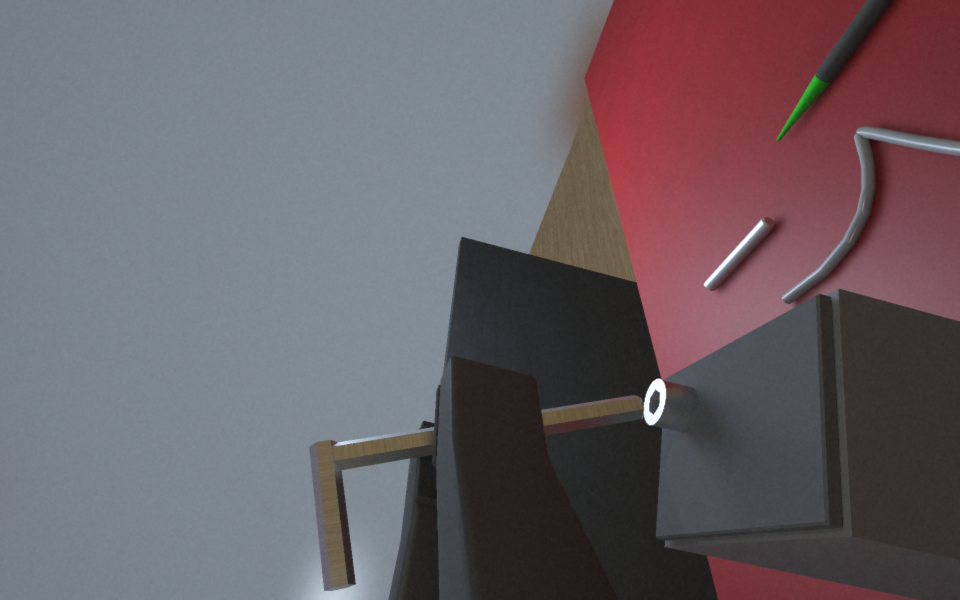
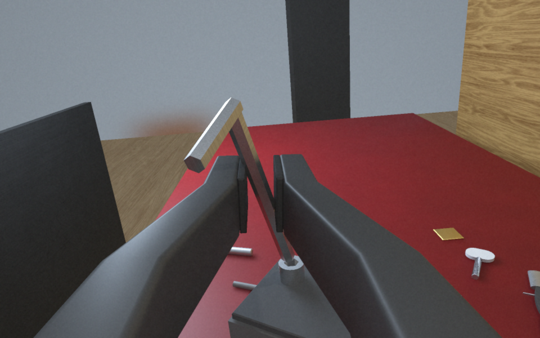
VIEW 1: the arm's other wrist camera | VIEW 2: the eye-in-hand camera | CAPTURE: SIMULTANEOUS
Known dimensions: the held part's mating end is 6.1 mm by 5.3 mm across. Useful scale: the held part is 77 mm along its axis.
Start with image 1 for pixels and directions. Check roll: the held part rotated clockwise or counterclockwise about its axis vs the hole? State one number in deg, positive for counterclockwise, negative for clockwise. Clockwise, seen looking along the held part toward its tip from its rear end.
8

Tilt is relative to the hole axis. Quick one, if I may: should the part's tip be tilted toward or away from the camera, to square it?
Toward

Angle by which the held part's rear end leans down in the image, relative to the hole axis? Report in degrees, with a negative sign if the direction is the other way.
21

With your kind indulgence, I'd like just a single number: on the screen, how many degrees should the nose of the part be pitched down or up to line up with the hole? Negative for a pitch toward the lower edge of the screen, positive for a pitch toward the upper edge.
-21°

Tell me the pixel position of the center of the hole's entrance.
x=654, y=401

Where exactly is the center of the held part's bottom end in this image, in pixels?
x=639, y=406

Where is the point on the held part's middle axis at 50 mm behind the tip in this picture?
x=435, y=440

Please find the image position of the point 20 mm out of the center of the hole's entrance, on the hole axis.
x=576, y=383

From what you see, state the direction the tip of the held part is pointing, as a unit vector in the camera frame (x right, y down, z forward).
[0.96, -0.11, 0.24]

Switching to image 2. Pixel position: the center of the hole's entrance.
x=291, y=262

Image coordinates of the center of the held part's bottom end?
x=288, y=257

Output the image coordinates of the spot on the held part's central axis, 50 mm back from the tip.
x=253, y=169

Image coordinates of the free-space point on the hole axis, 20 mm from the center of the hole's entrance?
x=288, y=221

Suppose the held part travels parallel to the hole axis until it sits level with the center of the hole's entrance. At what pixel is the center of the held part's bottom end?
x=288, y=264

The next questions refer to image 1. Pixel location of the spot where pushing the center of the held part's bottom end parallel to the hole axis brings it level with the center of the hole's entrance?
x=653, y=410

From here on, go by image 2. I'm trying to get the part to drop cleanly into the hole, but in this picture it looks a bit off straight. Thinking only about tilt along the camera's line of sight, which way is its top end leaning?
Toward the camera

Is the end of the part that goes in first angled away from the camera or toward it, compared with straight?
away
